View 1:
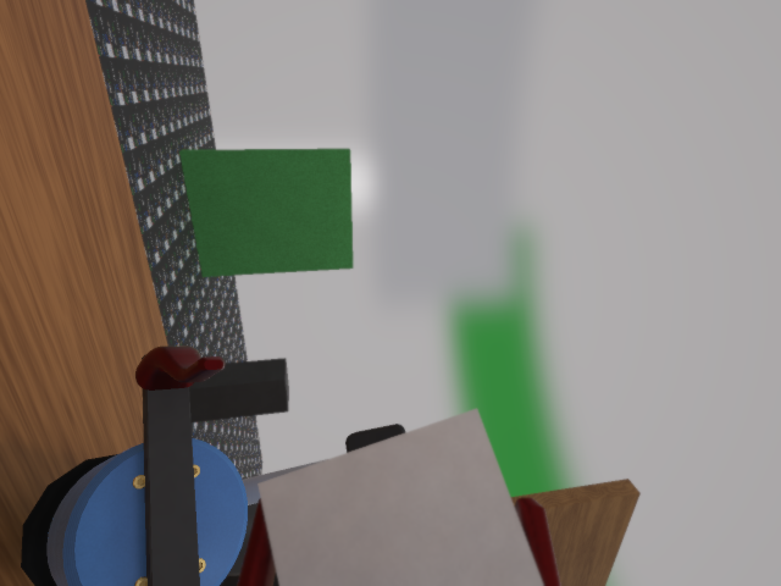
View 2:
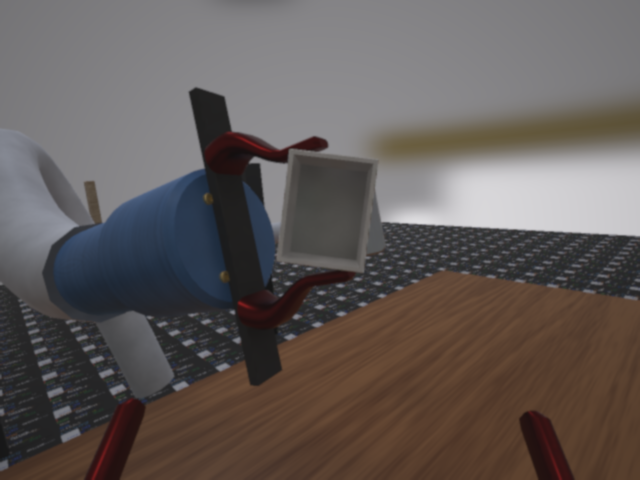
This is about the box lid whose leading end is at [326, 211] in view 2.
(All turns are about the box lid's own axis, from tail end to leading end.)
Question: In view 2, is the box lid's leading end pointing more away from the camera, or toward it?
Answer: Toward
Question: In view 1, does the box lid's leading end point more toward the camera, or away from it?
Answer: Away
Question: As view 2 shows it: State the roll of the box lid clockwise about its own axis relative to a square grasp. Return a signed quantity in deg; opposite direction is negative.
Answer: 19
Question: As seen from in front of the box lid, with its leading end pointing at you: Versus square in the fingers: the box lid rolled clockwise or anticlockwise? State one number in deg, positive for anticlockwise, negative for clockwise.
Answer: -19
